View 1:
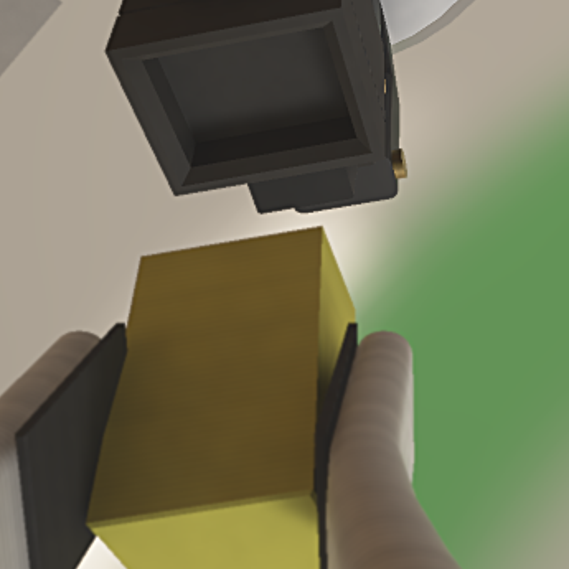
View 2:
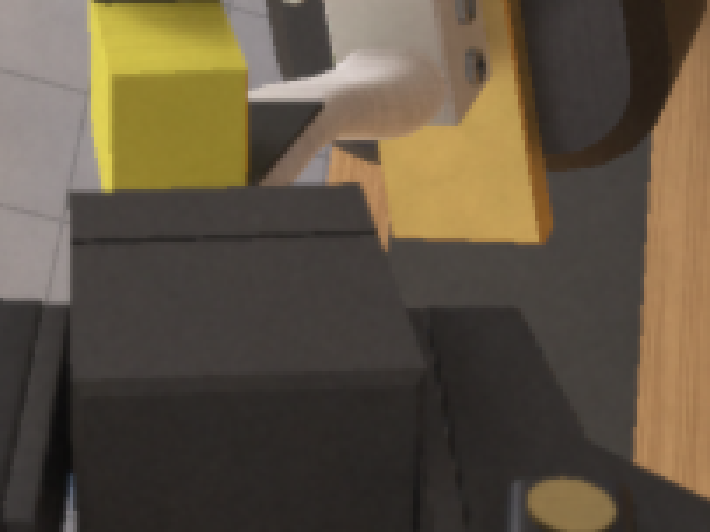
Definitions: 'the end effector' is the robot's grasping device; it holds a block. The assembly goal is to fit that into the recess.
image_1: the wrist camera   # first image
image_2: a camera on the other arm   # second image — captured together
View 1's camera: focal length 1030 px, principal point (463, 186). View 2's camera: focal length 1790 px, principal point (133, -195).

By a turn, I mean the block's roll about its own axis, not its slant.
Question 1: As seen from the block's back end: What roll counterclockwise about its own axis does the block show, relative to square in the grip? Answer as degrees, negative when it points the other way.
10
